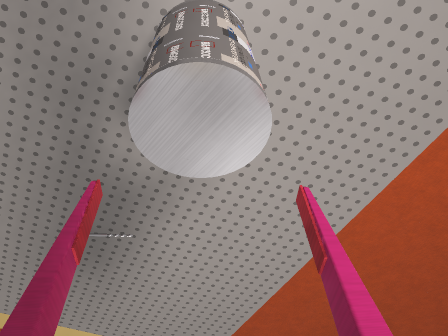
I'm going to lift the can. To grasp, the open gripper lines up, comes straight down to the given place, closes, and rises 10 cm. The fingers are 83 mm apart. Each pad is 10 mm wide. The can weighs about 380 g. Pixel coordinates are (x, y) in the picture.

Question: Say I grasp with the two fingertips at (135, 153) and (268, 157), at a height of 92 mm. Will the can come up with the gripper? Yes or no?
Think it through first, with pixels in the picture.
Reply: Way in: clear.
The fingers overlap it by 18 mm from their tips.
They meet a corner or a slope.
That's too steep for friction to hold.
Answer: No
